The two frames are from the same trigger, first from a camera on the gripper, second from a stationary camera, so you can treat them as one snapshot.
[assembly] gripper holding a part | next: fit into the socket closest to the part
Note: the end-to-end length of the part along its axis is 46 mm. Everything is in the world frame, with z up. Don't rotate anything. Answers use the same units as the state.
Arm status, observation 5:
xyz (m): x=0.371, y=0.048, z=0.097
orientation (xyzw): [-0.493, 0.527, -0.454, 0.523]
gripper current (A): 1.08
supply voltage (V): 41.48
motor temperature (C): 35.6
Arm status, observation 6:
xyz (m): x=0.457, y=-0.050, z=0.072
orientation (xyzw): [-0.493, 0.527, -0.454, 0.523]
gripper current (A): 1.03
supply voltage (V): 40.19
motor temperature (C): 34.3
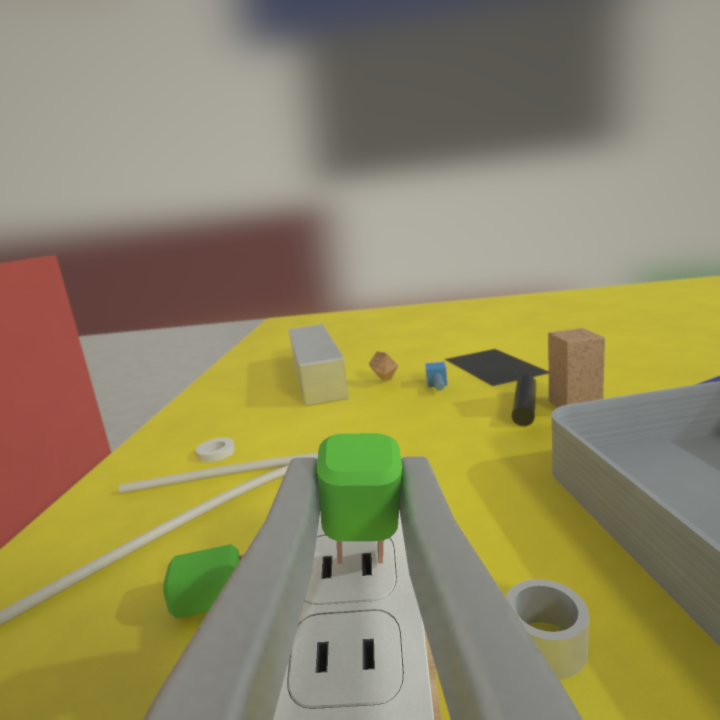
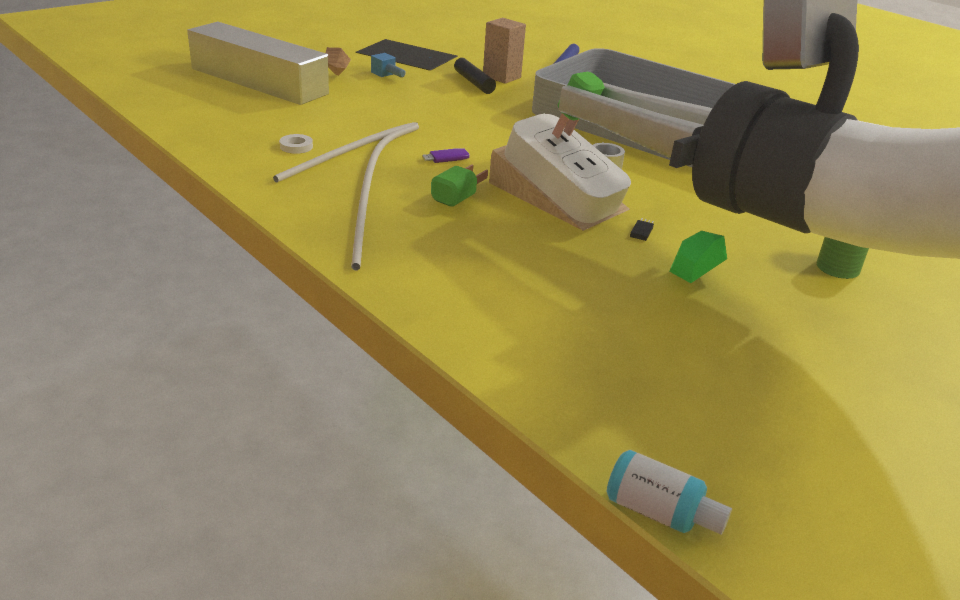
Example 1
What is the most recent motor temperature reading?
34.3 C
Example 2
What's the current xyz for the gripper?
x=0.457, y=-0.050, z=0.072
